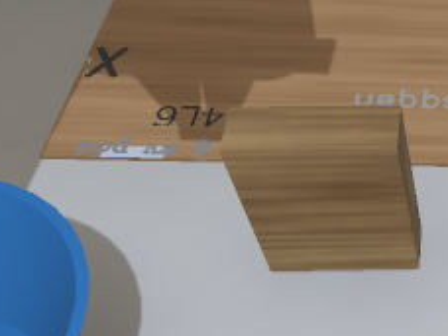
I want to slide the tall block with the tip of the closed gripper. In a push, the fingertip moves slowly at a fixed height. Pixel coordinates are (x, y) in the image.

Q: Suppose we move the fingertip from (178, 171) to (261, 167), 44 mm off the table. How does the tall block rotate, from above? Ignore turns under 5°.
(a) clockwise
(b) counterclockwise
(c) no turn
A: c
